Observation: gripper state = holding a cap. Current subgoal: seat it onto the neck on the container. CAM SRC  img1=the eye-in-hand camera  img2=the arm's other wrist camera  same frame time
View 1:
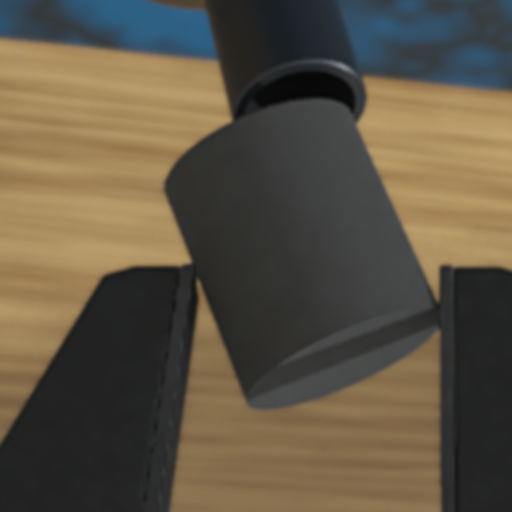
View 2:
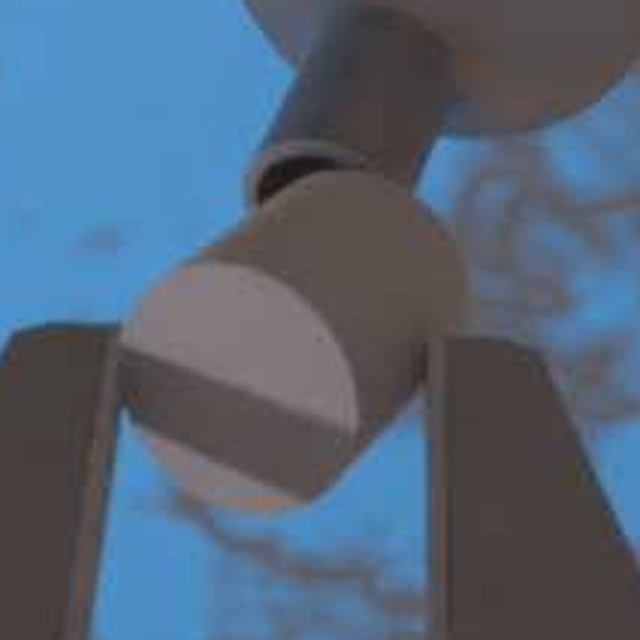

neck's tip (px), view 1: (300, 110)
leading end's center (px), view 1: (257, 151)
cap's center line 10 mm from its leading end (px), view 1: (303, 259)
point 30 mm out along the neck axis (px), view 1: (383, 410)
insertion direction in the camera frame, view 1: [-0.24, -0.66, 0.71]
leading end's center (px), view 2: (361, 282)
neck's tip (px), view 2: (319, 208)
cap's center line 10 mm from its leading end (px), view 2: (297, 336)
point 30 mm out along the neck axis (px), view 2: (174, 525)
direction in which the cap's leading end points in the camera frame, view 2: [0.41, -0.22, 0.89]
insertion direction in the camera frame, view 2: [0.27, -0.53, 0.80]
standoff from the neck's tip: 4.9 mm
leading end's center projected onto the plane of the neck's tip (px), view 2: (379, 237)
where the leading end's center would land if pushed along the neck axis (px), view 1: (247, 108)
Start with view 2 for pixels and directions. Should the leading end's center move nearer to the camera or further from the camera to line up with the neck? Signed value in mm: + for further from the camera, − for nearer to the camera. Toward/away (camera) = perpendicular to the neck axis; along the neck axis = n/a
-0.2
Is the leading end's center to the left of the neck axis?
no
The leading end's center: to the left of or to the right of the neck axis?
right
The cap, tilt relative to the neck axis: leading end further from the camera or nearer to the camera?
further
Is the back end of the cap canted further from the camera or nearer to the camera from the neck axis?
nearer
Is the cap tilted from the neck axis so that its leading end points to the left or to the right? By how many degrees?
15 deg right
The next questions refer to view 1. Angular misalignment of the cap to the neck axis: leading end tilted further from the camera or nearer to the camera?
nearer
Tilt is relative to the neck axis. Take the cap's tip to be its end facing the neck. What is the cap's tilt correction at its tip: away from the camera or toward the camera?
The tip needs 19° away from the camera.
